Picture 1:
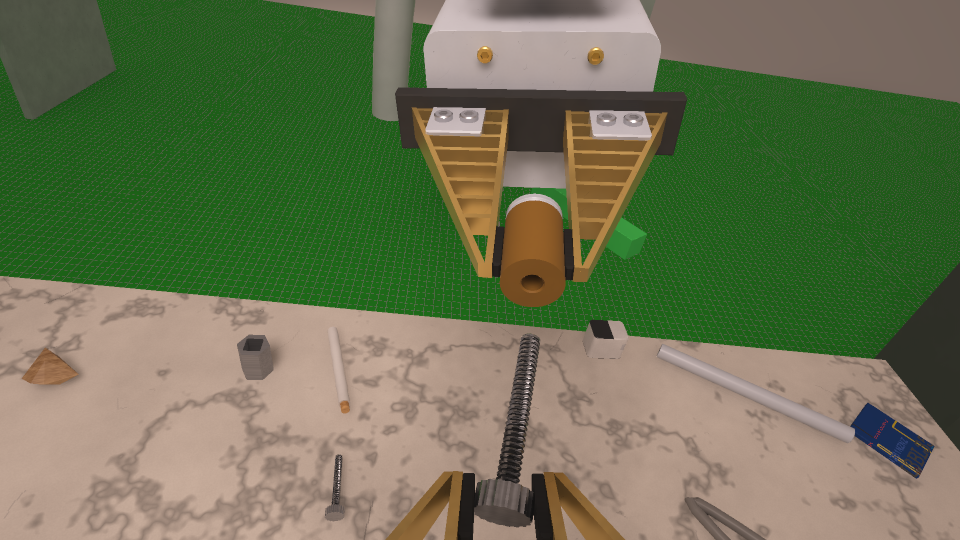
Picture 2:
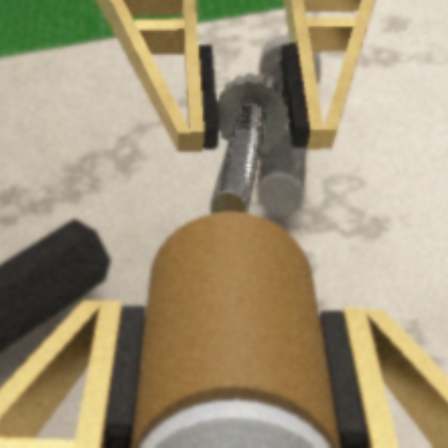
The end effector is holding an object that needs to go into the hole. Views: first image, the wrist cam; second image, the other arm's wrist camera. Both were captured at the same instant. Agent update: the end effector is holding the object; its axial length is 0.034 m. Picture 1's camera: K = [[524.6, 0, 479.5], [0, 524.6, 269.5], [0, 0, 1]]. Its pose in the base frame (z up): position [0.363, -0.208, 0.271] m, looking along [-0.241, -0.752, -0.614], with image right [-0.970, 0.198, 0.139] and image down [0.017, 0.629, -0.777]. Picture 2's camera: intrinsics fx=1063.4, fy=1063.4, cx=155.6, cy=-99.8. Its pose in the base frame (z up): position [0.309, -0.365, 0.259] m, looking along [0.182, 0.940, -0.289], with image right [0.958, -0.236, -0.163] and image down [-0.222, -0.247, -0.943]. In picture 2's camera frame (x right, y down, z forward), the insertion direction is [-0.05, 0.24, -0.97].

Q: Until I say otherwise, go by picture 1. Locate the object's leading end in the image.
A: [530, 338]
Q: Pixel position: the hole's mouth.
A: [532, 284]
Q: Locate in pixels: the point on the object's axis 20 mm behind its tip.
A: [515, 434]
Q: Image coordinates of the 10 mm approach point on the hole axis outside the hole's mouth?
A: [531, 317]
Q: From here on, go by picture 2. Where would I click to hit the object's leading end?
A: [228, 209]
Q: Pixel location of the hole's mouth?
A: [231, 286]
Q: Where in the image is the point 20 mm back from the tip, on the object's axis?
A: [245, 142]
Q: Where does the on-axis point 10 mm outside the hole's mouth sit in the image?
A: [229, 224]
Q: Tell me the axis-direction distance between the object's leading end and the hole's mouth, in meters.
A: 0.0147
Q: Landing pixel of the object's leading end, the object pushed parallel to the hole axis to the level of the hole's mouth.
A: [230, 297]
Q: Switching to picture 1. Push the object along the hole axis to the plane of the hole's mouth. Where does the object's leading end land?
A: [532, 287]
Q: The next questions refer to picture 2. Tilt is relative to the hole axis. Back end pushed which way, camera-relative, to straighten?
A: Toward the camera.
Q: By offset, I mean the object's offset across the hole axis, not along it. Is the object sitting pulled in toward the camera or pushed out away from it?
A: Pushed out away from the camera, 1.1 mm.
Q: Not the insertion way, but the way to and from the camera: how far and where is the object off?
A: 1.1 mm too far from the camera
